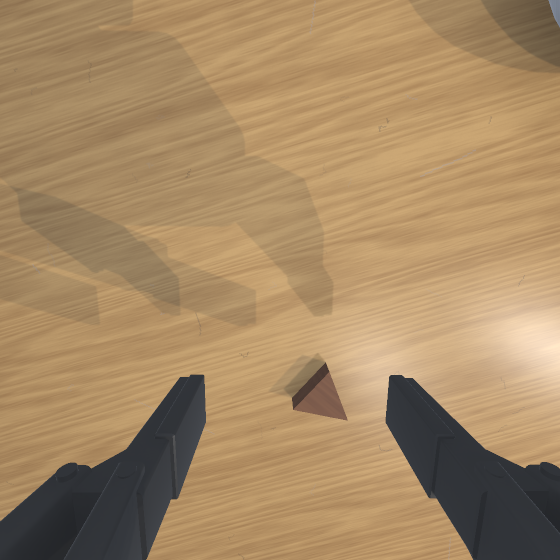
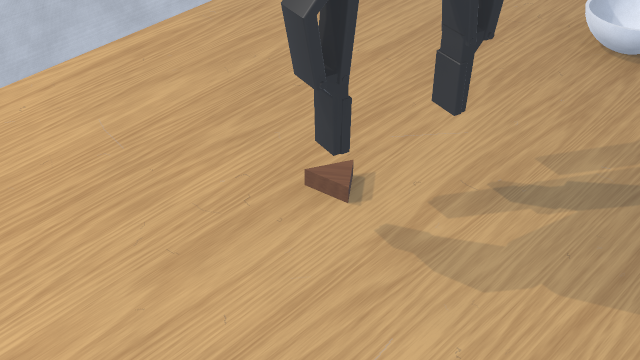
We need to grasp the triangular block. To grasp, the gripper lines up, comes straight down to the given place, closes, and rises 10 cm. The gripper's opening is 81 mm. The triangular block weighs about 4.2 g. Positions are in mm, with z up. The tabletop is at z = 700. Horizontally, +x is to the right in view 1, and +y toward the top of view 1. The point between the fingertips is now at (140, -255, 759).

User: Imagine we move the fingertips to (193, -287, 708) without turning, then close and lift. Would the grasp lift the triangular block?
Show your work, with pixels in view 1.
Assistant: Open fingertips: (309, 397) and (434, 397)
Their height above the table: 8 mm
Way in: a finger hits the triangular block at (309, 412).
Answer: No

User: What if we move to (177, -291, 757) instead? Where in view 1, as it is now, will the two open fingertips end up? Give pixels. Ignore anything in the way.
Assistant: (289, 466) and (458, 466)
